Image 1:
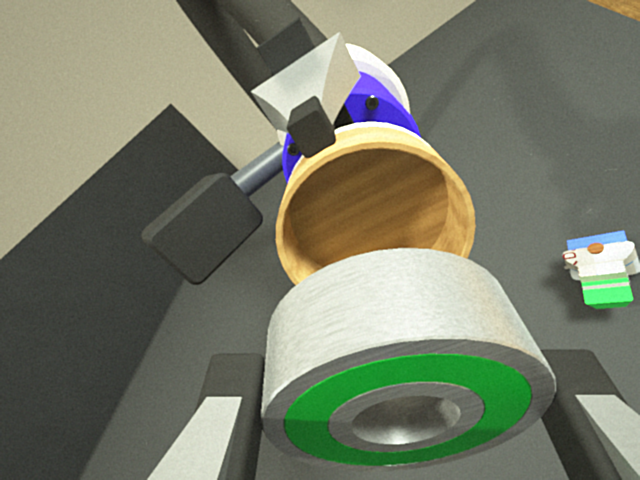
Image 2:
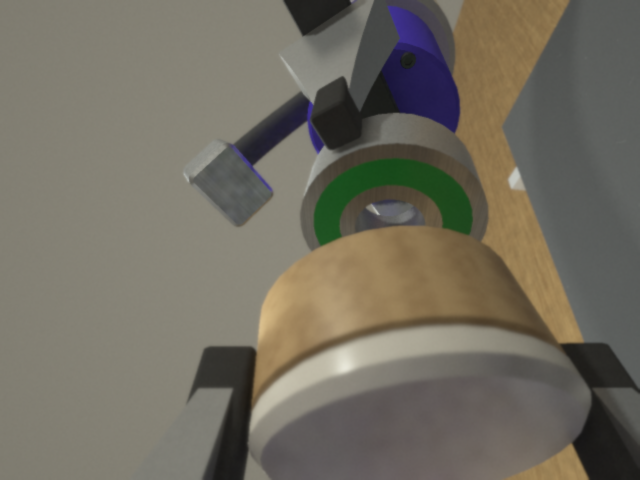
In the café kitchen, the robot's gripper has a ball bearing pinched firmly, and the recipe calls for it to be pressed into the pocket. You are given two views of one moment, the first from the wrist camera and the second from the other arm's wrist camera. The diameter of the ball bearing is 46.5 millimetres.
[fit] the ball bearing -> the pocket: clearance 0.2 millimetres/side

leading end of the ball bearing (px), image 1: (385, 336)
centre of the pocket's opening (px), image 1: (373, 240)
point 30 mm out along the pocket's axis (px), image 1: (390, 322)
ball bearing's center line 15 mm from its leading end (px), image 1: (403, 413)
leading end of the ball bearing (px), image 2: (389, 227)
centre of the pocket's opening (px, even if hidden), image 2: (385, 323)
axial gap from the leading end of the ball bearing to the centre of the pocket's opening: 26.4 mm
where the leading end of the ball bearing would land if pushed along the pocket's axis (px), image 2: (417, 310)
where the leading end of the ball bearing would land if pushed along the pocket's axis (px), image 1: (372, 264)
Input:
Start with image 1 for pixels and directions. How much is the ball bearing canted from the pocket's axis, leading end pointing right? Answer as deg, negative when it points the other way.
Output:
-2
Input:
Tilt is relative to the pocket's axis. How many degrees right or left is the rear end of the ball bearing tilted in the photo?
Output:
2° right.
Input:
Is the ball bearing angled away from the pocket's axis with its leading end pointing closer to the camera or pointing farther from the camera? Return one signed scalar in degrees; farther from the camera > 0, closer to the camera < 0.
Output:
-11
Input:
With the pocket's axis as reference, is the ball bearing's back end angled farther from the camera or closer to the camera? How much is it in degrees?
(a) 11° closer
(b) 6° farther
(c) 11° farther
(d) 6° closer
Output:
c
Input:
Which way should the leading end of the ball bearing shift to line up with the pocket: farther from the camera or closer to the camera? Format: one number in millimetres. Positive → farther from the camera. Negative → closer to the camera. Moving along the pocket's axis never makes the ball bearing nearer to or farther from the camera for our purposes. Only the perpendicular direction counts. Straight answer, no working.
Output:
-6.9
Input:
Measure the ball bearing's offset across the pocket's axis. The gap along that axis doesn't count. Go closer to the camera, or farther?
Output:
Closer.
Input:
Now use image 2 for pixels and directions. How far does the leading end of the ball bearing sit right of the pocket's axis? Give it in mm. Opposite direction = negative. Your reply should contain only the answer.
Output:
6.9
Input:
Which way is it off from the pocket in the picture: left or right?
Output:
Right
